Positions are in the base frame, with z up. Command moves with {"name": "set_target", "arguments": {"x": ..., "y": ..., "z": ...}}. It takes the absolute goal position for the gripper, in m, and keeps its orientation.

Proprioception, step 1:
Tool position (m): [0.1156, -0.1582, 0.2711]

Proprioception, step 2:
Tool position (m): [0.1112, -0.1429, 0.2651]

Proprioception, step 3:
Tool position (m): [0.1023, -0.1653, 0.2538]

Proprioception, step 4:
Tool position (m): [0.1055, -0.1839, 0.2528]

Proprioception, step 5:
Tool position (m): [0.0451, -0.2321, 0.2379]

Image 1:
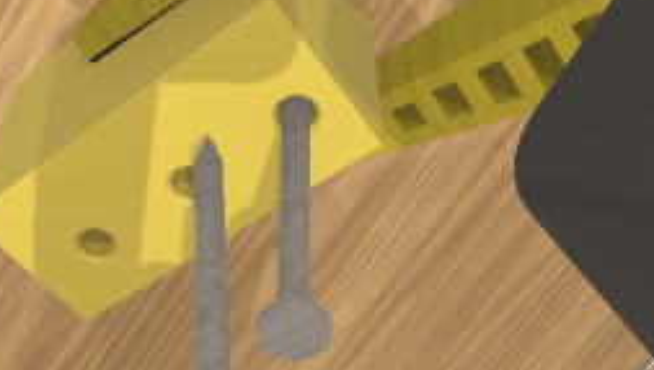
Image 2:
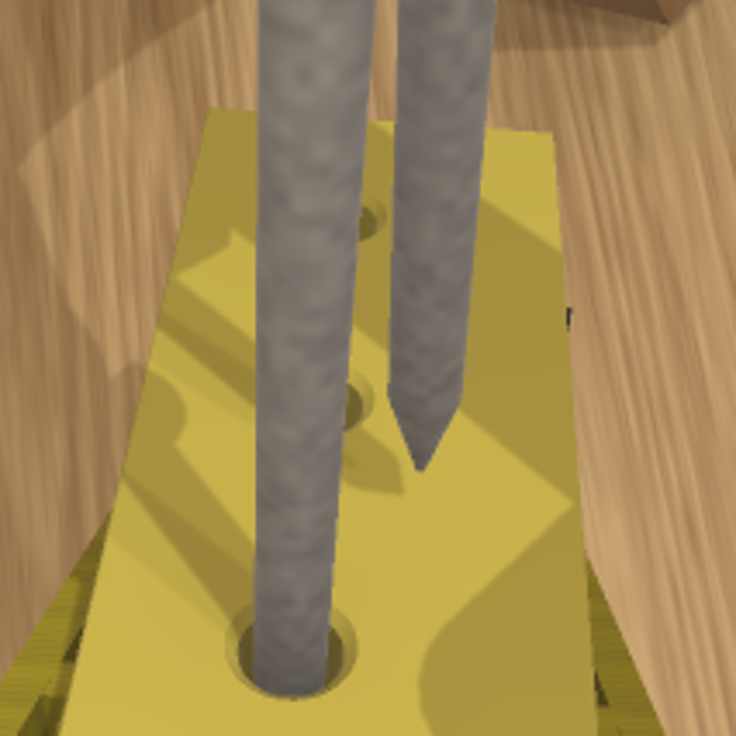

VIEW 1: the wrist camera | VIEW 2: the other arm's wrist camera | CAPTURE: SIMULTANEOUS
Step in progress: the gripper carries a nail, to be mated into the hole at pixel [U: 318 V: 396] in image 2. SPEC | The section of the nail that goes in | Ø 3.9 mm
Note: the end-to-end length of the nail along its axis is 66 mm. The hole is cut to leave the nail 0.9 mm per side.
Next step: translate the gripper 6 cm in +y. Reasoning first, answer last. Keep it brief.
Now at [0.0451, -0.2321, 0.2379]
Move by [0.0000, 0.0600, 0.0000]
x: 0.0451 + 0.0000 = 0.0451
y: -0.2321 + 0.0600 = -0.1721
z: 0.2379 + 0.0000 = 0.2379
Answer: {"name": "set_target", "arguments": {"x": 0.0451, "y": -0.1721, "z": 0.2379}}
